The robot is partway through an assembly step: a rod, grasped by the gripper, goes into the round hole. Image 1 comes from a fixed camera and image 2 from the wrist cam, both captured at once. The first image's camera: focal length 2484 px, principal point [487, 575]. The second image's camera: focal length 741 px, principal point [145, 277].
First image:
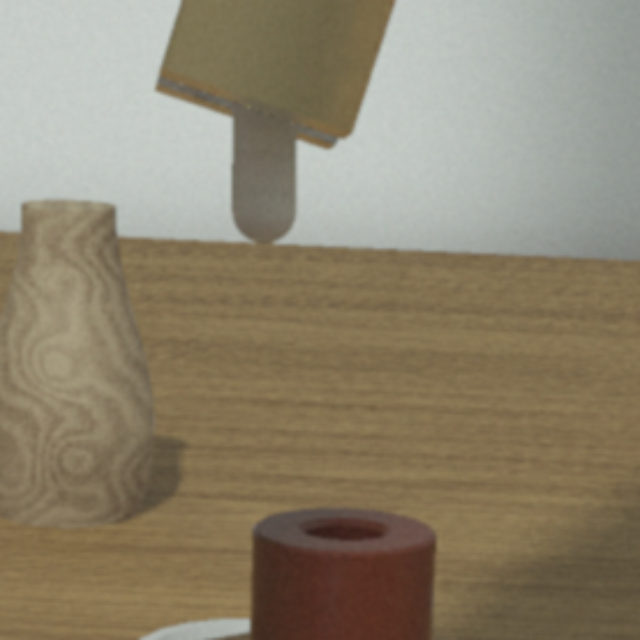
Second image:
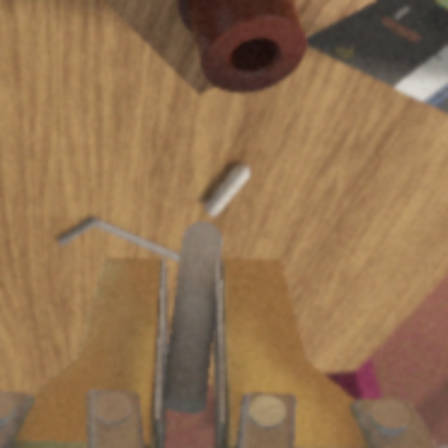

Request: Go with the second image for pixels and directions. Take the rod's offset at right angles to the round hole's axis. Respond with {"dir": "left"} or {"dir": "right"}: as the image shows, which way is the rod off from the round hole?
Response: {"dir": "left"}
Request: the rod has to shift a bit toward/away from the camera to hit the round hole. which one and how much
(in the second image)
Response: toward, 5.7 mm
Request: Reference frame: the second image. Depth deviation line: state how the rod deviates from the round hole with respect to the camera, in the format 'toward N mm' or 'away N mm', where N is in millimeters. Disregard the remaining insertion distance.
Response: away 5.7 mm
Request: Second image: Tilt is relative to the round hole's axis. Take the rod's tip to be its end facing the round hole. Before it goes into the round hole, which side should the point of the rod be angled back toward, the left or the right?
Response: It should be angled back toward the left.
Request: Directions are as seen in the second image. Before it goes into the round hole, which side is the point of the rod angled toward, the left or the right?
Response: It's angled toward the right.
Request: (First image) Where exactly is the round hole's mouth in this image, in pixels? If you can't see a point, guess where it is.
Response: [344, 528]
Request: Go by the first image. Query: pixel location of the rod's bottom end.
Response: [263, 242]
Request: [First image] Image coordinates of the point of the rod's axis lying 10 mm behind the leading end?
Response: [264, 148]
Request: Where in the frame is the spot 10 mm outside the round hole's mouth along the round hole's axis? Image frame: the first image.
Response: [348, 435]
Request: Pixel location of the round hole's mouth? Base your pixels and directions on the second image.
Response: [254, 58]
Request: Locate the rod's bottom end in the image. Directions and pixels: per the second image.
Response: [204, 224]
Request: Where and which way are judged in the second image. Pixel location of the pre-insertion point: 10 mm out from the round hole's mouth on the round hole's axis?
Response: [265, 101]
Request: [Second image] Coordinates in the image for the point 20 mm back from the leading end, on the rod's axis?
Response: [192, 331]
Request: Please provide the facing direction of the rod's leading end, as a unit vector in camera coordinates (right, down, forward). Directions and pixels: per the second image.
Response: [0.13, -0.89, 0.44]
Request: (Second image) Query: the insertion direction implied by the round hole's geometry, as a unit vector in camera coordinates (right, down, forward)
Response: [-0.13, -0.88, 0.45]
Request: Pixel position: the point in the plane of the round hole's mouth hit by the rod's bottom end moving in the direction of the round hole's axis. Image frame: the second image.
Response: [180, 98]
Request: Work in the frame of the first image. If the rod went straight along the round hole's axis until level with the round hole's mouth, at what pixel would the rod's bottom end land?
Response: [257, 497]
